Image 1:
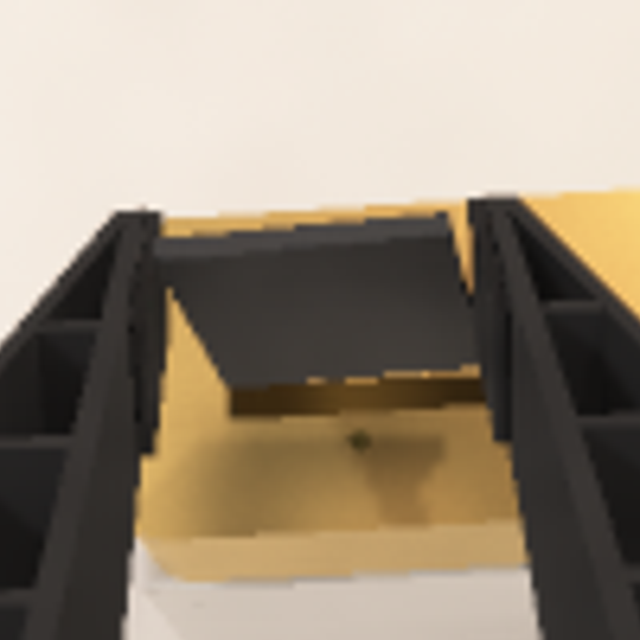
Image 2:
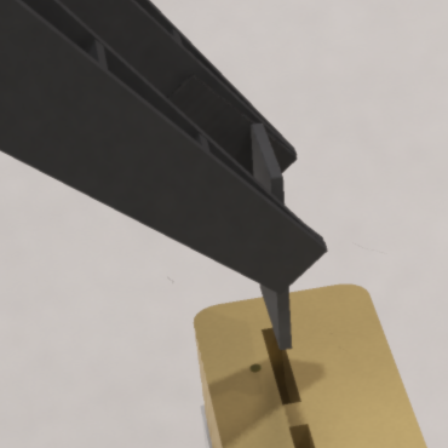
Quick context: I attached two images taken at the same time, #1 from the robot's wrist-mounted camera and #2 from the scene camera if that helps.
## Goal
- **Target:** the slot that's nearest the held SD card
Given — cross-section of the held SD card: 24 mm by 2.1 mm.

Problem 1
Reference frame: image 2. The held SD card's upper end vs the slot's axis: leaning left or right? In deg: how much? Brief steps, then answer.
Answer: Leading end at (275, 318)
30 mm back along its center line: (267, 160)
If it were straight, that would be at (258, 167)
The difference has a component of 9.2 px right
At about 6.02 px/mm, that's 9.2 / 6.02 = 1.5 mm
Its upper end leans asin(1.5 / 30) = 3° that way, so its leading end points left
Answer: right, 3°

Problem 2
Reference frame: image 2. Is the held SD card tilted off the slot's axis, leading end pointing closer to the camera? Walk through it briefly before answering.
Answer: If it were straight, the held SD card would be seen about 58° from end-on
It's seen about 63° from end-on
Its upper end leans 63 - 58 = 5° farther from the camera, so its leading end points closer to the camera
Answer: yes

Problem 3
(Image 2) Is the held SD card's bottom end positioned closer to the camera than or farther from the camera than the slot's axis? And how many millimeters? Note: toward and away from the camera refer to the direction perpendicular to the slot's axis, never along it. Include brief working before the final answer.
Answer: Image 2: leading end at (275, 318), slot at (280, 364)
Image 1: leading end at (354, 368), slot at (358, 396)
Let g be the gap along the axis, d the offset away from image 2's camera, and s the offset to the right in image 2
s ≈ 0.0 mm
In image 2 it looks 8.0 mm out along the axis: 0.84 g + 0.54 d = 8.0
In image 1 it looks 0.2 mm across the axis (right is positive): -0.97 d + 0.25 s = 0.2
Solving: g = 9.7 mm, d = -0.2 mm
Answer: closer, 0.2 mm
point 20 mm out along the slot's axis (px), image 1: (344, 336)
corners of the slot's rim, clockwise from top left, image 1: (227, 387), (487, 372), (489, 405), (228, 420)
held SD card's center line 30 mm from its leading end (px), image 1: (303, 245)
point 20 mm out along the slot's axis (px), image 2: (269, 267)
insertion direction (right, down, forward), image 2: [0.02, 0.88, 0.48]
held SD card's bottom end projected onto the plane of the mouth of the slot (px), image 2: (280, 365)
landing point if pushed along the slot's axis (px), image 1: (360, 396)
